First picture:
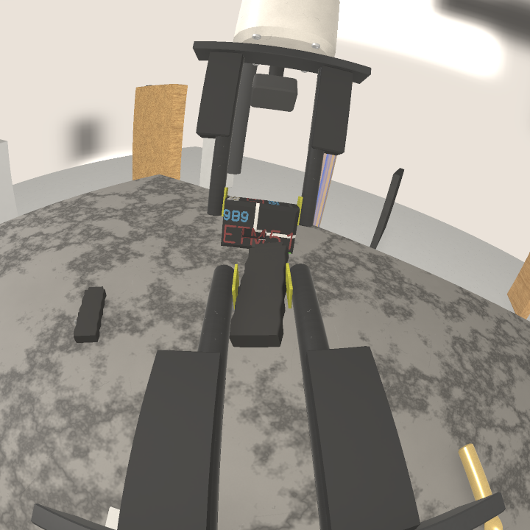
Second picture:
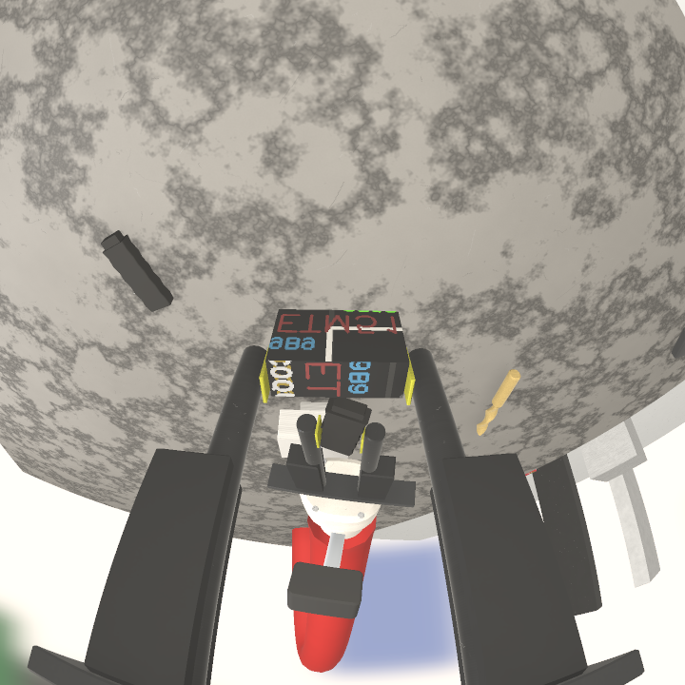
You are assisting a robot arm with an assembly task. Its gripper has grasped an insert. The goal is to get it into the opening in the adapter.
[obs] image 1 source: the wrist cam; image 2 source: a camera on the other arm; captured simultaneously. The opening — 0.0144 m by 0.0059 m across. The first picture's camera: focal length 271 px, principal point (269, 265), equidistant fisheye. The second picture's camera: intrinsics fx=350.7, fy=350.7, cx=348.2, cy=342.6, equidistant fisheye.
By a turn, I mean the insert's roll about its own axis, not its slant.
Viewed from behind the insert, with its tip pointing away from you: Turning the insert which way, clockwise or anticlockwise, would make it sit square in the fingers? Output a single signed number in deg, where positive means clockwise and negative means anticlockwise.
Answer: 10
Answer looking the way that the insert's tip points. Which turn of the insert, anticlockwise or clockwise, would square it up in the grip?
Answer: Clockwise
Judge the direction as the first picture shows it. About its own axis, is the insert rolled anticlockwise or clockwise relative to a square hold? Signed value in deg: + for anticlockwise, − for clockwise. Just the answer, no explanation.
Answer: 10
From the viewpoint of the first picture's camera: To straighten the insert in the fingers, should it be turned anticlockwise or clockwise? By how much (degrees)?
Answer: Clockwise, 10°
